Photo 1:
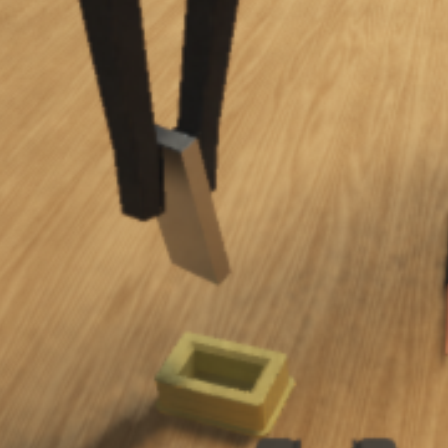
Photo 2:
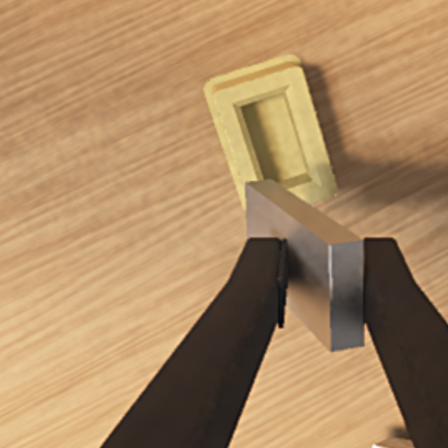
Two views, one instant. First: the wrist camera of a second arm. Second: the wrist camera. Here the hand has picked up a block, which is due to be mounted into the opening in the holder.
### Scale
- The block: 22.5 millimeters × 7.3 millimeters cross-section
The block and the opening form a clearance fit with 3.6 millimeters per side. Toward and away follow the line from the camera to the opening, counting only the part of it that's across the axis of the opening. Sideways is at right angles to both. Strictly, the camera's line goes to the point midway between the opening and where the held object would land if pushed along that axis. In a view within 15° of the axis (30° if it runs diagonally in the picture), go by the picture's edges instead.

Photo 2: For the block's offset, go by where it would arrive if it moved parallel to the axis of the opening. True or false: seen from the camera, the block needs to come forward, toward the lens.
True

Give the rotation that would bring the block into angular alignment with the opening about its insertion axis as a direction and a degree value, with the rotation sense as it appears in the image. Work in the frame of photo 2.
anticlockwise 16 deg

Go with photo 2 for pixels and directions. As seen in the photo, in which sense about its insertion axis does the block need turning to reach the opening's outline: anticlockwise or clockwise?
anticlockwise

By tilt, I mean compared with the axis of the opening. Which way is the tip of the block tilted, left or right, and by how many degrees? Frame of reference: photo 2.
Left, 10 degrees

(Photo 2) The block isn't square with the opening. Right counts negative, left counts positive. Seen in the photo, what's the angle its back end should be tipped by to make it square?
10°

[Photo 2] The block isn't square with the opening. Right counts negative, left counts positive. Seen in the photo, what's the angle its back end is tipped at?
-10°

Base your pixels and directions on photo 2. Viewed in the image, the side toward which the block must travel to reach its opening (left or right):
Right
